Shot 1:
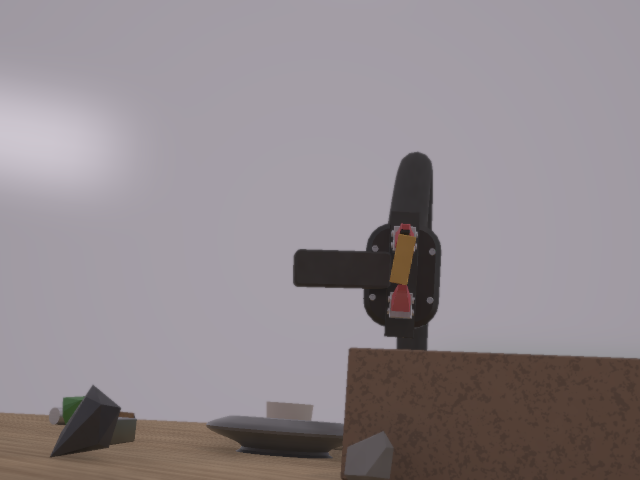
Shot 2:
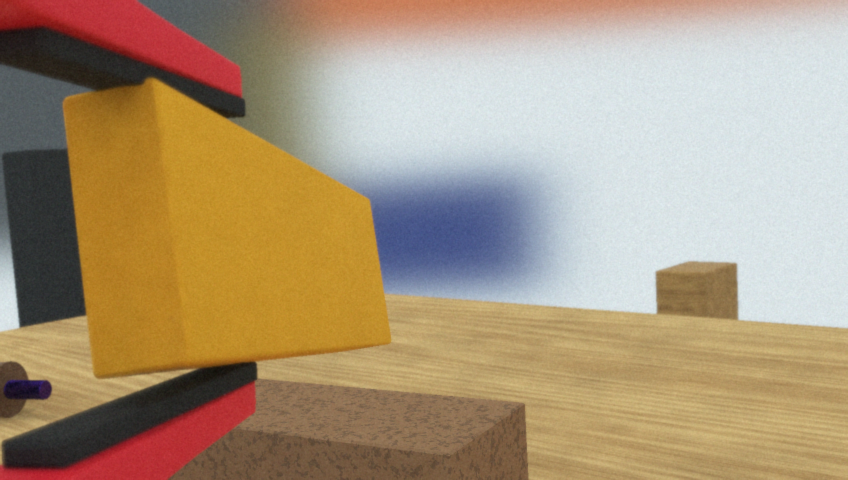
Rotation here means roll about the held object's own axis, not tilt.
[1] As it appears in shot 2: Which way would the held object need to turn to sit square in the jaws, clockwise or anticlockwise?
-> Clockwise
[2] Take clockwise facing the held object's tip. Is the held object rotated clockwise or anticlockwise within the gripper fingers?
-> Clockwise
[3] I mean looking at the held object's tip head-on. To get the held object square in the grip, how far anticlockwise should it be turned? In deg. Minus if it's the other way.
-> +8
